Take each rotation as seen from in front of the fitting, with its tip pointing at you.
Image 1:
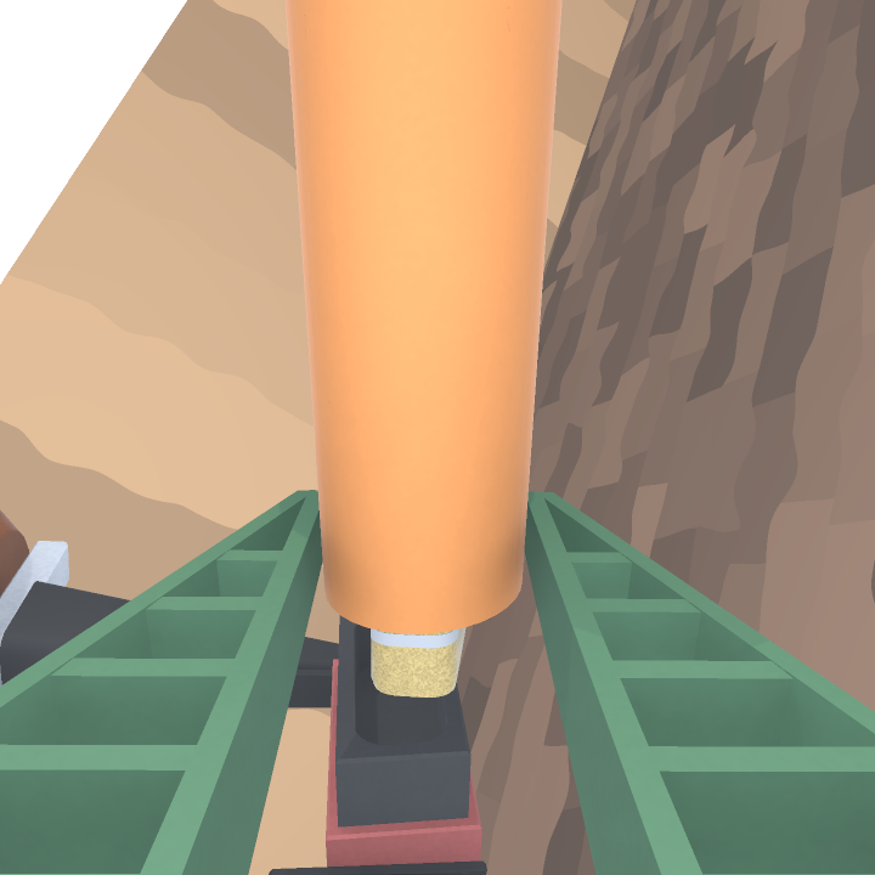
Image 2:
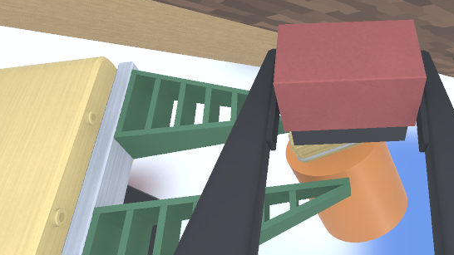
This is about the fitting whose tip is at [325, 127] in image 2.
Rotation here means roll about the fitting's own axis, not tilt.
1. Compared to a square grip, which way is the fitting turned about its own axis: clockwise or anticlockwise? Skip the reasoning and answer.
Anticlockwise
